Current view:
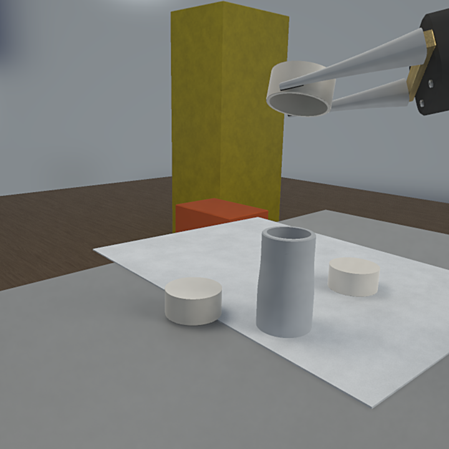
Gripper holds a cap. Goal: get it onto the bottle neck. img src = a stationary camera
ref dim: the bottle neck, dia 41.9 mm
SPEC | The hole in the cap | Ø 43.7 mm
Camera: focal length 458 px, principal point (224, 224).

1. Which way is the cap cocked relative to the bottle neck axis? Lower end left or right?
Left
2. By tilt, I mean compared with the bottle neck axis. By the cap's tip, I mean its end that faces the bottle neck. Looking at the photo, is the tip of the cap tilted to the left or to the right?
To the left.
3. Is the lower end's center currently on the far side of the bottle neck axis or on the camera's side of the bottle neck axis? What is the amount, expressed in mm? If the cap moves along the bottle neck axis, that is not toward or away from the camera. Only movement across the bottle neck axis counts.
Hard to tell from this view: somewhere between 3 mm to the far side and 16 mm to the far side. A closer look or another angle would help.
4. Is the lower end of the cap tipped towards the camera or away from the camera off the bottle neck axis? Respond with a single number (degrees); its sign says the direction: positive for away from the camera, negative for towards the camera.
-21
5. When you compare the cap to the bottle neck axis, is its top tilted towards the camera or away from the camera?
Away
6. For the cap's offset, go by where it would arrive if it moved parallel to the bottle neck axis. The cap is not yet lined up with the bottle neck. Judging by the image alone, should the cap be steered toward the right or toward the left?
Toward the left
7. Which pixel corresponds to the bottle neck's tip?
(288, 232)
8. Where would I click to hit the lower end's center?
(298, 105)
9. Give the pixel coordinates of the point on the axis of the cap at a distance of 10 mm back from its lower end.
(300, 92)
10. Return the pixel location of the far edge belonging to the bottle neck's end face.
(289, 226)
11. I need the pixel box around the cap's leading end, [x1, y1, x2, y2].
[266, 92, 330, 117]
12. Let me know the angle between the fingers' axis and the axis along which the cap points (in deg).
71
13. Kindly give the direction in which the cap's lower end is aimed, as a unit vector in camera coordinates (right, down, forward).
[-0.18, 0.98, -0.09]
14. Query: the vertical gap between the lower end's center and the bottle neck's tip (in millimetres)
96
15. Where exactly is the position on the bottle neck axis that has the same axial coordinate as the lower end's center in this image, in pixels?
(296, 105)
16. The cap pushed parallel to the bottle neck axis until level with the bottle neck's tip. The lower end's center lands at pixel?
(290, 228)
